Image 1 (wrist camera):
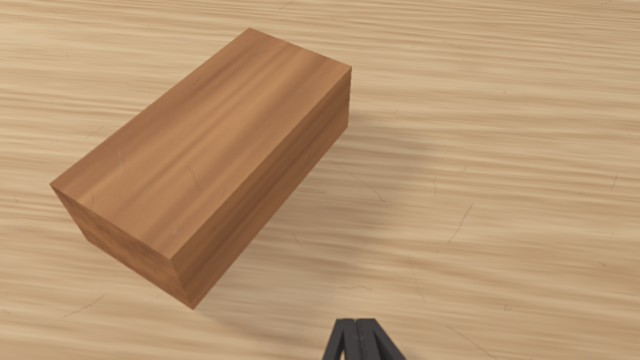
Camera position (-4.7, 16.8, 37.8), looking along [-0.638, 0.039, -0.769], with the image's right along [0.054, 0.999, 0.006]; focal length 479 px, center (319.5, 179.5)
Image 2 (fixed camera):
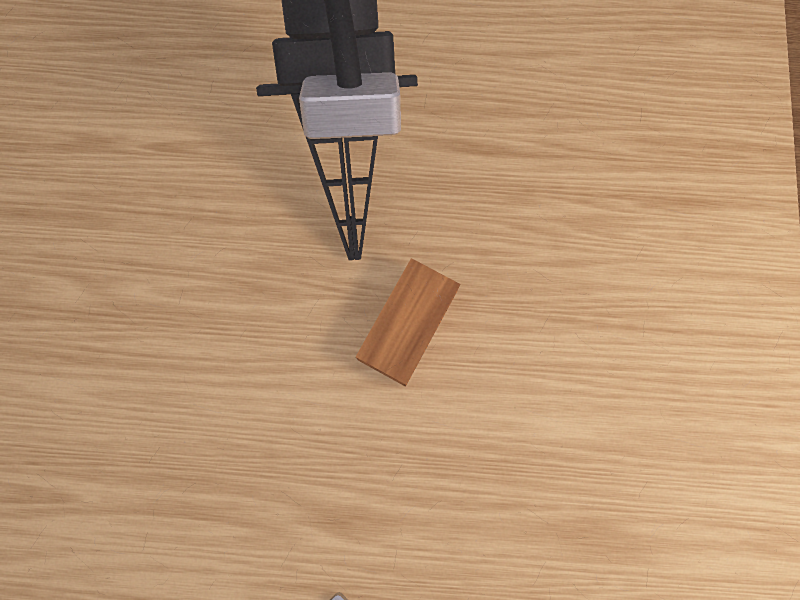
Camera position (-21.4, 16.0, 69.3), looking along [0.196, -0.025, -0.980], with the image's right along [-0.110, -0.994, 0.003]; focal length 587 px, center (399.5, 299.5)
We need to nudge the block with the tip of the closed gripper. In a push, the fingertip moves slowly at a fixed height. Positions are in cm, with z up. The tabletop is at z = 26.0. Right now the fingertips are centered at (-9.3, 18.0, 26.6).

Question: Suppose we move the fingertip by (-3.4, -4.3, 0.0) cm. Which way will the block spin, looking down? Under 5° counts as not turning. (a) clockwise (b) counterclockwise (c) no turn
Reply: a

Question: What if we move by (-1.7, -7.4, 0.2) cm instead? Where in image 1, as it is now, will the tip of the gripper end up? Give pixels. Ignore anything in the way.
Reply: (60, 274)
